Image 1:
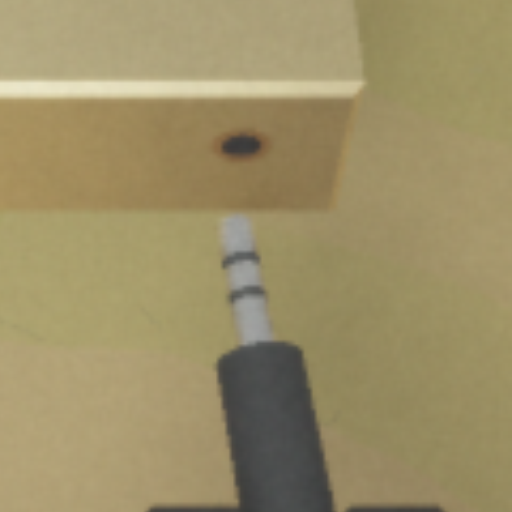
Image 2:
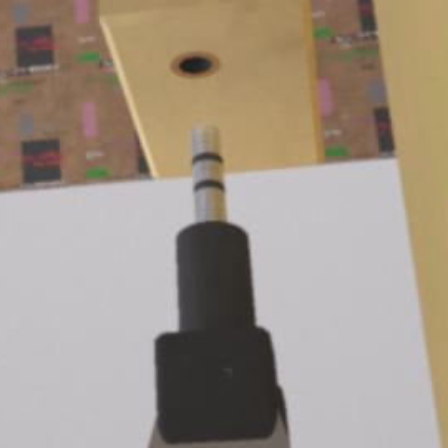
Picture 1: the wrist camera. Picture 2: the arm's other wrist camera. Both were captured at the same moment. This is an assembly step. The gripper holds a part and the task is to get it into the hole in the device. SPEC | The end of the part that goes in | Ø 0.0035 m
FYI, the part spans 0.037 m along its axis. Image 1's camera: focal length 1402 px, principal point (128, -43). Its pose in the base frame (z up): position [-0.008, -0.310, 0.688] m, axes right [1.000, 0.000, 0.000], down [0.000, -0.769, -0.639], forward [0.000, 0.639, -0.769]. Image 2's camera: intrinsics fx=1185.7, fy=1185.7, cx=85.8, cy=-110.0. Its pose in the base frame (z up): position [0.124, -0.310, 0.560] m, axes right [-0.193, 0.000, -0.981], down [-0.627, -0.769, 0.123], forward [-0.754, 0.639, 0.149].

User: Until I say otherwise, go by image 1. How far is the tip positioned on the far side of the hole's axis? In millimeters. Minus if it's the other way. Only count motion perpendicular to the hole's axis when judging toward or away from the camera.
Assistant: 0.4

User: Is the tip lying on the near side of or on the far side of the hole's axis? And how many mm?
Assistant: far side, 0.4 mm

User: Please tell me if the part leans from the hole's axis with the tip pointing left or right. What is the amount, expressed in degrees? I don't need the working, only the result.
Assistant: left, 6.7°

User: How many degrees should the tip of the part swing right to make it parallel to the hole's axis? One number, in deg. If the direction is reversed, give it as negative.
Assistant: 6.7

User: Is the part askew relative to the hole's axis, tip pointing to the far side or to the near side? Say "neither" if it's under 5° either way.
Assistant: neither
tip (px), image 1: (233, 220)
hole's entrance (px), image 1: (241, 145)
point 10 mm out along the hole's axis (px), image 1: (246, 237)
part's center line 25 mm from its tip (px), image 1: (282, 484)
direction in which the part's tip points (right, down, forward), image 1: [-0.12, -0.76, 0.63]
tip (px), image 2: (205, 129)
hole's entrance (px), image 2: (195, 65)
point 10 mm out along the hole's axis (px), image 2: (200, 141)
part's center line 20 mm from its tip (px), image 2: (215, 292)
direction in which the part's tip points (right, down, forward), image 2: [0.02, -0.69, 0.72]
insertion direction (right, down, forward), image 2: [0.00, -0.77, 0.64]
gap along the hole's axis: 7.9 mm
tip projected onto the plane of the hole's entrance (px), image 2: (201, 69)
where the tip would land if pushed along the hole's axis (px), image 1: (229, 148)

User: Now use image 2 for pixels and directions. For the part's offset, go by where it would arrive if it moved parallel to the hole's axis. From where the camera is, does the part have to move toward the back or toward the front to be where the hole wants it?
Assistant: front

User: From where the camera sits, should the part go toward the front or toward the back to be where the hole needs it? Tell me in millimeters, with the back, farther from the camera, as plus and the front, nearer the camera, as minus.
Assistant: -1.1 mm
